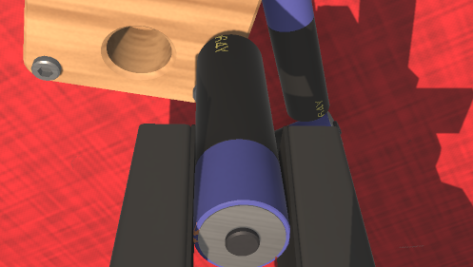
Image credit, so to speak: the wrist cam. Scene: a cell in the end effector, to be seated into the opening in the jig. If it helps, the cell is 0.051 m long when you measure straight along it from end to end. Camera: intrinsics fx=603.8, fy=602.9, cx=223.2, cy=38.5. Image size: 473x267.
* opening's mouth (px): [138, 53]
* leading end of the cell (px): [229, 62]
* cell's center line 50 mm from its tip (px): [242, 238]
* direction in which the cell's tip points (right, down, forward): [-0.03, -0.48, 0.88]
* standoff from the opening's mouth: 4 mm
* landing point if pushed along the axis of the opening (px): [229, 48]
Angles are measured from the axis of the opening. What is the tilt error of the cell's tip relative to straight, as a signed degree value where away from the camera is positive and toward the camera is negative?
+13°
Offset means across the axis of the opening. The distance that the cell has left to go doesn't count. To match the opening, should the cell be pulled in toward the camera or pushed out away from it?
Pushed out
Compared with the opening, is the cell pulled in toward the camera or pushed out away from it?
Pulled in
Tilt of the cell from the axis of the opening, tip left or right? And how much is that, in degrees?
0 degrees
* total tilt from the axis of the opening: 13 degrees
